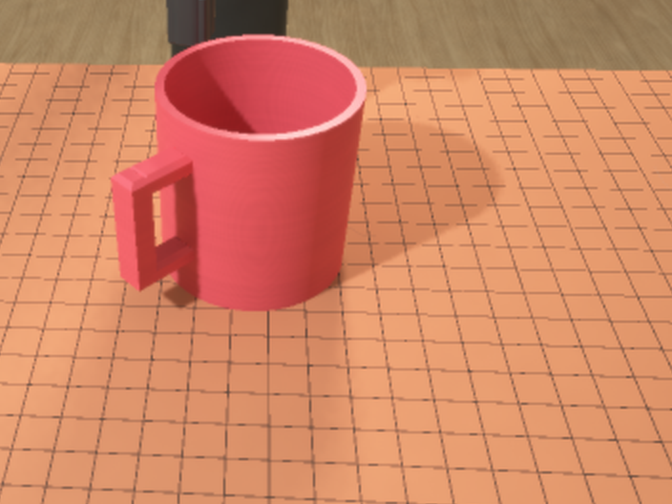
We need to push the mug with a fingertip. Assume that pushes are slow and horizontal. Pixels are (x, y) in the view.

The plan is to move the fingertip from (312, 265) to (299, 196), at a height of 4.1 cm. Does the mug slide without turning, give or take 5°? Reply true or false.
false
